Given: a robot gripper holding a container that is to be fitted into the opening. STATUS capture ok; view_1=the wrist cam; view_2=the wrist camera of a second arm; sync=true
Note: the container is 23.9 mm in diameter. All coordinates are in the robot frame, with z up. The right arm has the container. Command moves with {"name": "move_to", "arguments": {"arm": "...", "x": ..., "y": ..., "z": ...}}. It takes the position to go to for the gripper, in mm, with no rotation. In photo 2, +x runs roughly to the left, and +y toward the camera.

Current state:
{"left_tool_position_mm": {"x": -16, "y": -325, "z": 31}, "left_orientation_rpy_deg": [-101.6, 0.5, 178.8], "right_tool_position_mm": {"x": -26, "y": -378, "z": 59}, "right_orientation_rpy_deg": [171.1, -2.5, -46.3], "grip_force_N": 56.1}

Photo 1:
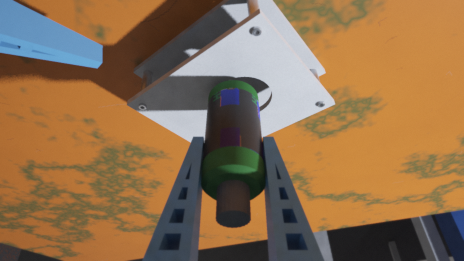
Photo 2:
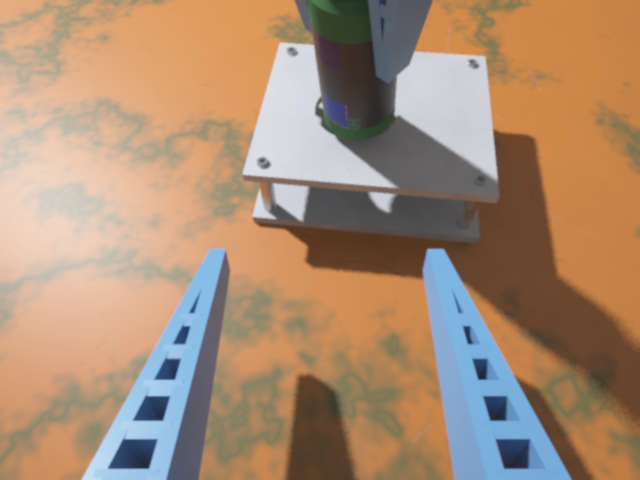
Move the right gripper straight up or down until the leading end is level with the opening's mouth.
{"name": "move_to", "arguments": {"arm": "right", "x": -26, "y": -378, "z": 56}}

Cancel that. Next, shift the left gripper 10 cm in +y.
{"name": "move_to", "arguments": {"arm": "left", "x": -16, "y": -225, "z": 31}}
